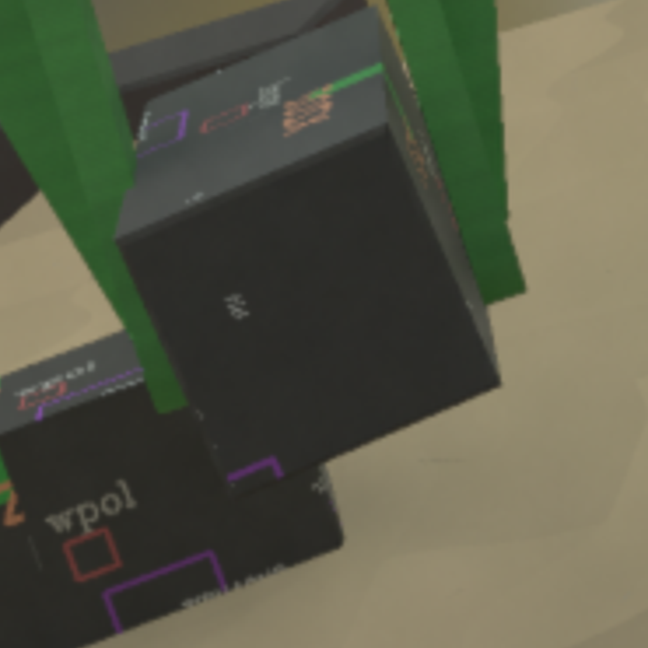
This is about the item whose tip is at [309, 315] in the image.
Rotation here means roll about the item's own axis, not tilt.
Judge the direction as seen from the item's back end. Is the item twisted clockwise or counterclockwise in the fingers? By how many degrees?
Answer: 6° clockwise
